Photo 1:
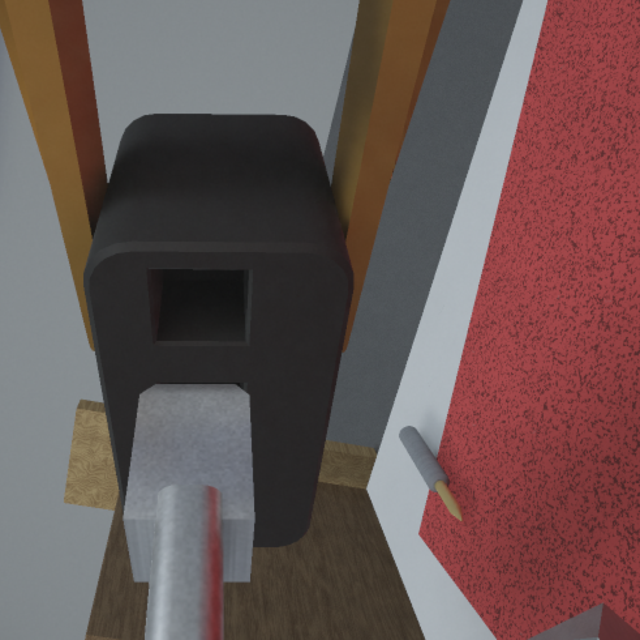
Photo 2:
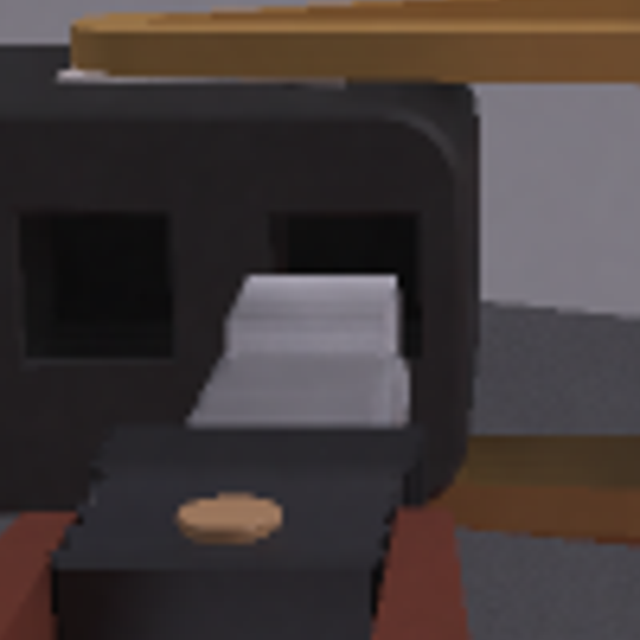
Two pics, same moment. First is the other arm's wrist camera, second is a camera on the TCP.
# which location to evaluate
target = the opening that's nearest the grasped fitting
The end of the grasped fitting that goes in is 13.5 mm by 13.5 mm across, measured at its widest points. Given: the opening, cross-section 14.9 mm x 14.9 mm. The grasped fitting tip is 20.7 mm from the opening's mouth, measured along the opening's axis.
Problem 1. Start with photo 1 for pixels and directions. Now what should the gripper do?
It's lined up and straight, so guide it straight in.
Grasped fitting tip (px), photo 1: (196, 409)
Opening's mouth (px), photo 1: (200, 309)
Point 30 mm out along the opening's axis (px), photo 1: (194, 468)
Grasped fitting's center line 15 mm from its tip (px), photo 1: (192, 510)
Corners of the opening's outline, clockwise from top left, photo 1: (150, 271), (249, 272), (245, 343), (156, 343)
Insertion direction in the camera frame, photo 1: [-0.01, -0.65, 0.76]
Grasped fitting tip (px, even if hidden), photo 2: (328, 338)
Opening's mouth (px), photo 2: (345, 288)
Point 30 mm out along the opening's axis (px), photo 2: (319, 364)
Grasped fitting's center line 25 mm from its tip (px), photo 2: (303, 412)
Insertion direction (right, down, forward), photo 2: [-0.02, -0.26, 0.96]
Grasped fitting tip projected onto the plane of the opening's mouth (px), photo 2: (345, 288)
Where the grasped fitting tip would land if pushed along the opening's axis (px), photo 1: (200, 309)
